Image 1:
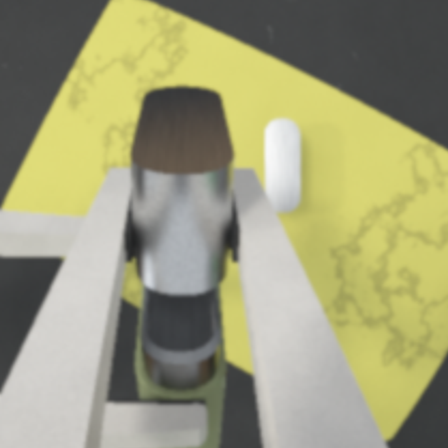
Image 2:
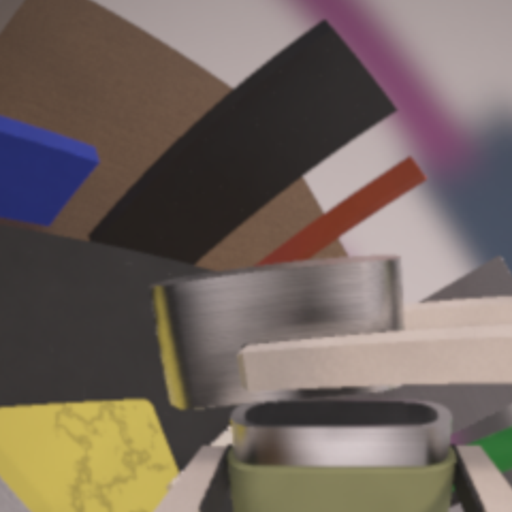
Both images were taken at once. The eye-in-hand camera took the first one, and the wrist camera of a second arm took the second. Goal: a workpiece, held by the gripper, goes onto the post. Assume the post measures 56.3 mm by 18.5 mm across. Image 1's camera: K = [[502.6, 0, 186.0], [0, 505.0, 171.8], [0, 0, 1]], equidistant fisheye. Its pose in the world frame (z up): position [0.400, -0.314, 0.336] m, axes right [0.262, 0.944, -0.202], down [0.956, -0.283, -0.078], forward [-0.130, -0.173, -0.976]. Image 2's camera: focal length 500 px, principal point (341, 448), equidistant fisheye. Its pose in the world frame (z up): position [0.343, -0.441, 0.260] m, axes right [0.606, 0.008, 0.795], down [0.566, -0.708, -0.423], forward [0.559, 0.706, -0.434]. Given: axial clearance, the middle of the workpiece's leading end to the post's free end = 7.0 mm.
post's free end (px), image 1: (180, 277)
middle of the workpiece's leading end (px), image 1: (182, 223)
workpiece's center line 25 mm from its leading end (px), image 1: (182, 138)
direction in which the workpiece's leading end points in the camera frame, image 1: [-0.01, 0.90, 0.44]
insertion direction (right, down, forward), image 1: [0.00, 0.86, 0.52]
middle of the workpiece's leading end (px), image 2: (286, 386)
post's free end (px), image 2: (341, 412)
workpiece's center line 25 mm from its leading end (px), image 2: (274, 286)
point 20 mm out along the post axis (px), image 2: (341, 335)
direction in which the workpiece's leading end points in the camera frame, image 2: [0.08, 0.90, 0.43]
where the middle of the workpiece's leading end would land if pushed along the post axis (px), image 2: (287, 412)
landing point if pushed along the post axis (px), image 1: (182, 243)
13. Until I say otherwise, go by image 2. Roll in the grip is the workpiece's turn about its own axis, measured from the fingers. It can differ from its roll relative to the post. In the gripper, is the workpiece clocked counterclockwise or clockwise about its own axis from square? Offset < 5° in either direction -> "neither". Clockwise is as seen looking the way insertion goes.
neither
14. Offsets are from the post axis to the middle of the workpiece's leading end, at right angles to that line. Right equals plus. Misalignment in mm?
-13.6 mm
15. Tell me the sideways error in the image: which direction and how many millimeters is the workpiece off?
Left, 13.6 mm
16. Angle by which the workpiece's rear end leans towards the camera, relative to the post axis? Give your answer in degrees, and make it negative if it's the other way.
-1
